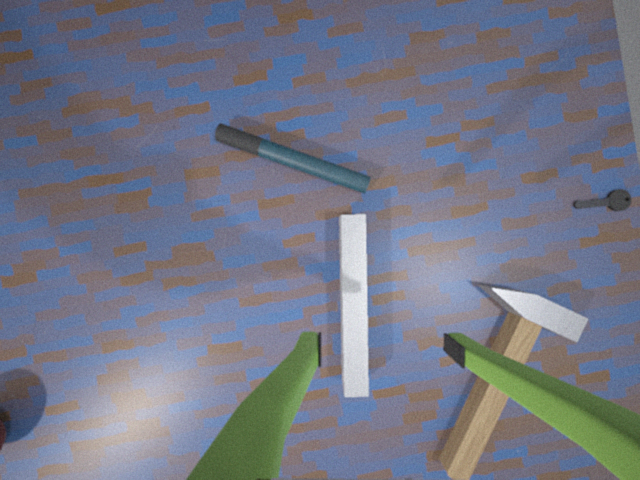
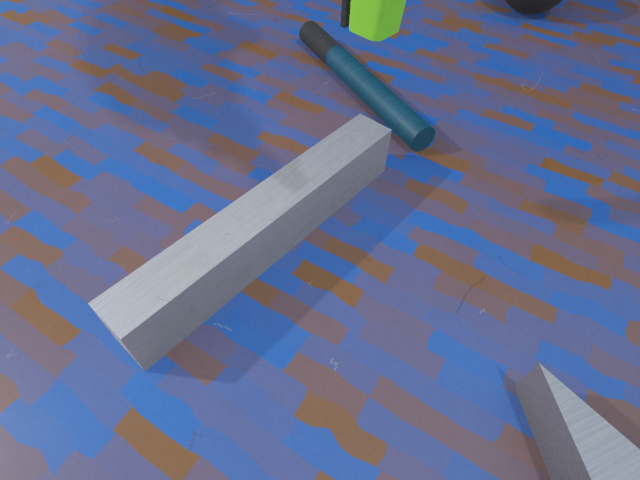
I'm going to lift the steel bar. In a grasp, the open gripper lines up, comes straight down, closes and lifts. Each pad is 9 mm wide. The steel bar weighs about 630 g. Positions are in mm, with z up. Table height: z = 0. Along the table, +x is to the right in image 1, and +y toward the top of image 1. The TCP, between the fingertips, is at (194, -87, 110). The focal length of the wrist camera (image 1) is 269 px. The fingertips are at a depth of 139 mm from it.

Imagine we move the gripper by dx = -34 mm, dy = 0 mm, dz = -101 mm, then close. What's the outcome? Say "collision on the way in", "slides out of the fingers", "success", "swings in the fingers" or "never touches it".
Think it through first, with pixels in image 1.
Open fingertips: (282, 297) and (353, 297)
Their height above the table: 9 mm
Way in: a finger hits the steel bar at (356, 297).
Answer: collision on the way in

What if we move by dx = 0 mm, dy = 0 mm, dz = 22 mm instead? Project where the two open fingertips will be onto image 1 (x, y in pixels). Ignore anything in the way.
(321, 360) and (466, 361)

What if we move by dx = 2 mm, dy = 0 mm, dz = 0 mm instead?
(324, 340) and (446, 341)

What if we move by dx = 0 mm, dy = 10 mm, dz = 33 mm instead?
(321, 348) and (480, 349)

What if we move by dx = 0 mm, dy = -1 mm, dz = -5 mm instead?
(321, 338) and (438, 339)
